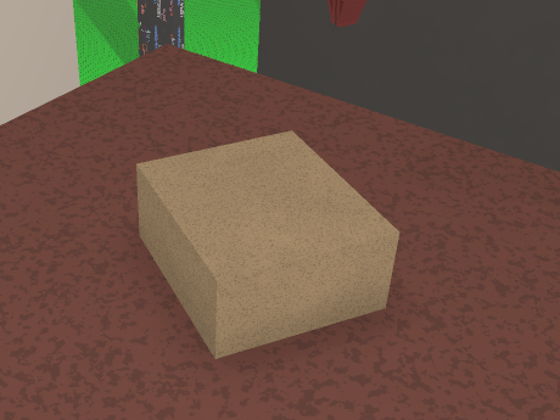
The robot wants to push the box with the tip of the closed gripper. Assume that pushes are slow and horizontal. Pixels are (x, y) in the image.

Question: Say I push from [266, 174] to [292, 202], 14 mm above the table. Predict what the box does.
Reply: It slides, and turns clockwise by about 15° (seen from above).
